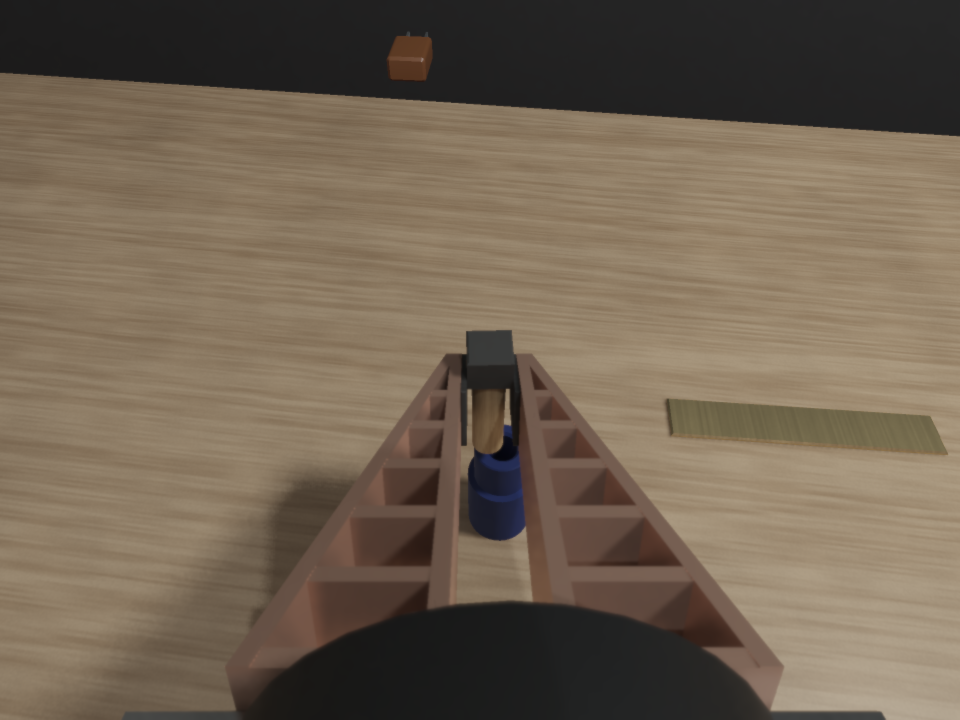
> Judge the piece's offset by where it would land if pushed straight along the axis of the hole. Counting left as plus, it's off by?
4 mm
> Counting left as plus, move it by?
-4 mm
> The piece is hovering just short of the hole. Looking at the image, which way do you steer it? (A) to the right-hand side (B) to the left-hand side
A
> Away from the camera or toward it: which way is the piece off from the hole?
toward
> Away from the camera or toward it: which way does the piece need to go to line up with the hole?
away
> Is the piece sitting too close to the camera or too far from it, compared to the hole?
Too close
